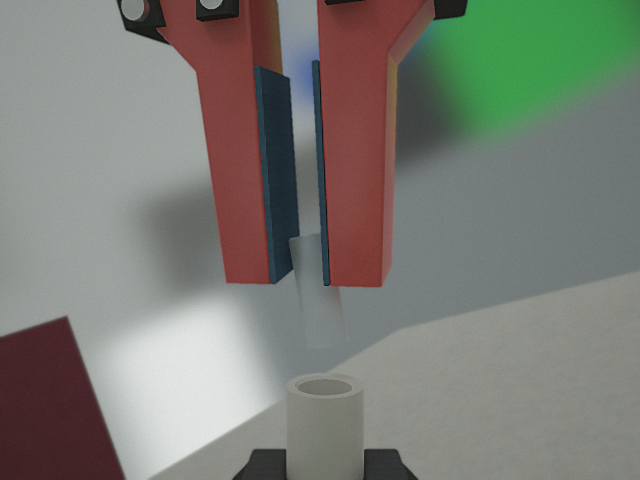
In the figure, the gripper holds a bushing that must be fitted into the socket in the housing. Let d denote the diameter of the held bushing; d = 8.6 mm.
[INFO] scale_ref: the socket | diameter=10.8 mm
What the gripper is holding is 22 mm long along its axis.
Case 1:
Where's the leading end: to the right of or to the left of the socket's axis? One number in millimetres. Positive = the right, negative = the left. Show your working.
Leading end at (328, 343), socket at (325, 384)
Gap along the axis ≈ 7.8 mm
Pushed straight in, it lands at (328, 381)
Its miss has a component of 2.9 px to the right
Scale that way ≈ 4.95 px/mm
Offset = 2.9 / 4.95 = 0.6 mm
=> 0.6
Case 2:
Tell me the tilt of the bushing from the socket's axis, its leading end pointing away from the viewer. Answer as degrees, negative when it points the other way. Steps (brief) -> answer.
If it were straight, the bushing would be seen about 76° from end-on
It's seen about 79° from end-on
Its rear end leans 79 - 76 = 3° away from the viewer, so its leading end points toward the viewer
=> -3
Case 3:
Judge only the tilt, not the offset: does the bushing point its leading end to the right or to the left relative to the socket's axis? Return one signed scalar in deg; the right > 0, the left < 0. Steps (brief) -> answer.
Leading end at (328, 343)
20 mm back along its center line: (310, 246)
If it were straight, that would be at (328, 245)
The difference has a component of 17.4 px to the left
At about 4.9 px/mm, that's 17.4 / 4.9 = 3.6 mm
Its rear end leans asin(3.6 / 20) = 10° that way, so its leading end points to the right
=> 10
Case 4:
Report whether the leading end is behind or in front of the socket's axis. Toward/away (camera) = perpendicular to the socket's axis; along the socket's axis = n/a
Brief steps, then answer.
Leading end at (328, 343), socket at (325, 384)
Gap along the axis ≈ 7.8 mm
Pushed straight in, it lands at (328, 381)
Its miss has a component of 3.2 px away from the viewer
Scale that way ≈ 1.62 px/mm
Offset = 3.2 / 1.62 = 2.0 mm
=> Behind
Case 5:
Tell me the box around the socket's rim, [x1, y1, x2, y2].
[298, 376, 352, 394]
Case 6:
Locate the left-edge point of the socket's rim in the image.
(298, 384)
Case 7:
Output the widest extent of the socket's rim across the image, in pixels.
54 px
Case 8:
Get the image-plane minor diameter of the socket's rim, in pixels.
18 px
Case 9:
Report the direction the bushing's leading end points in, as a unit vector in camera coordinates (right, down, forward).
[0.18, 0.98, -0.03]
